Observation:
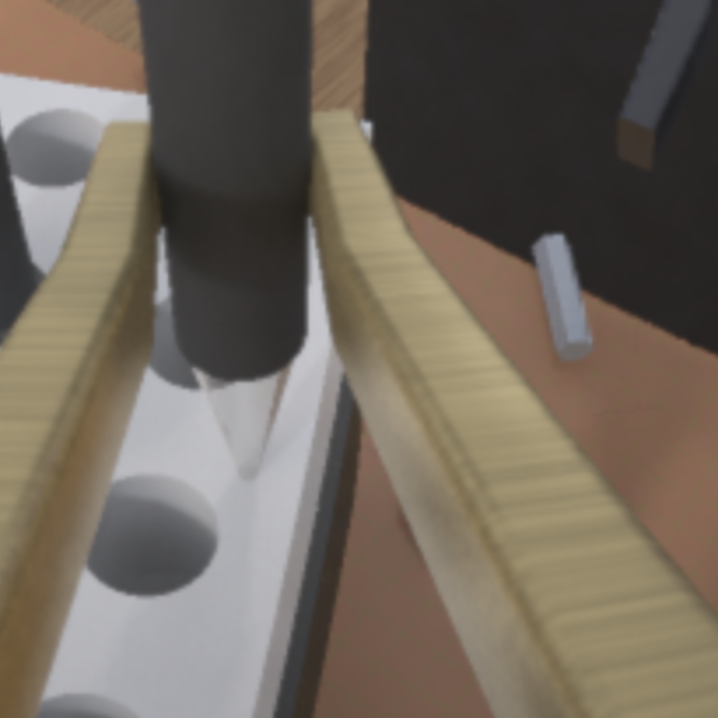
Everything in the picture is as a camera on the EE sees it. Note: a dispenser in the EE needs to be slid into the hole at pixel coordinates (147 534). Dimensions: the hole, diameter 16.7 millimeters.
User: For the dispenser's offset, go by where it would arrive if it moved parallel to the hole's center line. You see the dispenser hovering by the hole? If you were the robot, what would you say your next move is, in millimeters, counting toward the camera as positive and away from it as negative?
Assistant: +7 mm
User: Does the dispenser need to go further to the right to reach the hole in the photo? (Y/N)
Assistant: N
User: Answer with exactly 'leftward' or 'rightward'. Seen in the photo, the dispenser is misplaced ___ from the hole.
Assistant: rightward
